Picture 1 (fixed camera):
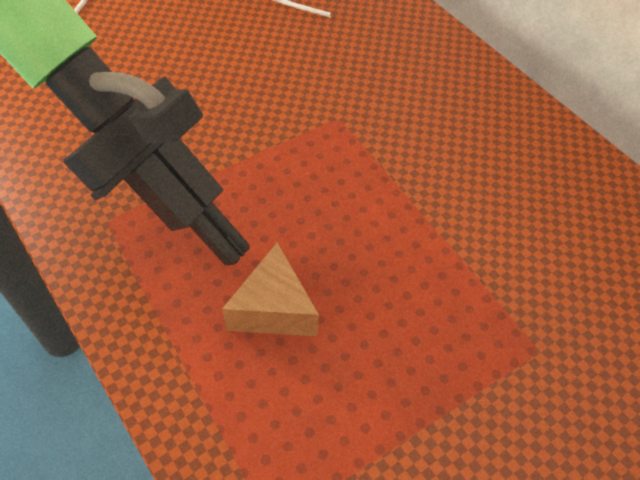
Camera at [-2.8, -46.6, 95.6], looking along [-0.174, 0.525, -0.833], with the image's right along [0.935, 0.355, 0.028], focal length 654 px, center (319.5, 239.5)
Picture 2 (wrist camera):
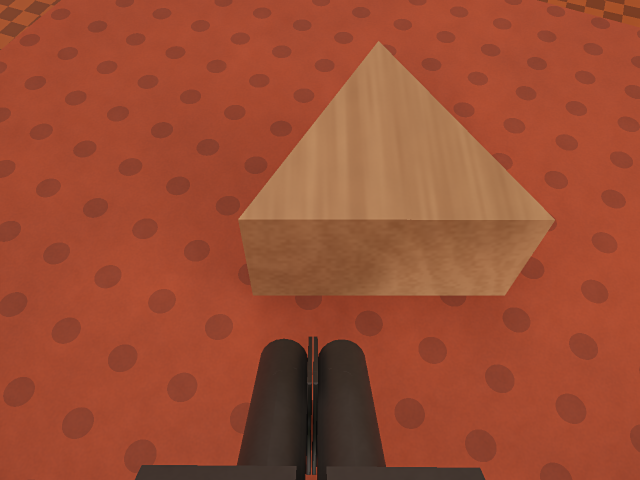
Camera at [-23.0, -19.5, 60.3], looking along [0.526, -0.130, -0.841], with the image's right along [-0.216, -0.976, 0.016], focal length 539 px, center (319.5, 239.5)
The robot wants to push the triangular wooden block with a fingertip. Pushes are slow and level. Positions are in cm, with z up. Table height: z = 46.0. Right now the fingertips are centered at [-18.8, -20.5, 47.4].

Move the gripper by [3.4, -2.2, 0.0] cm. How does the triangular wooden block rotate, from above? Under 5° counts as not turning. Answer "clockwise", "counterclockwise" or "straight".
straight

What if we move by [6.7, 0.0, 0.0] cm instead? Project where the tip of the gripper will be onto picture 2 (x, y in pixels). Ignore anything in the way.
[267, 169]

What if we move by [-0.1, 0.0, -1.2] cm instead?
[313, 395]

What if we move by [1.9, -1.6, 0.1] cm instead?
[358, 295]

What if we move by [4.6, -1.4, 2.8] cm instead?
[330, 152]
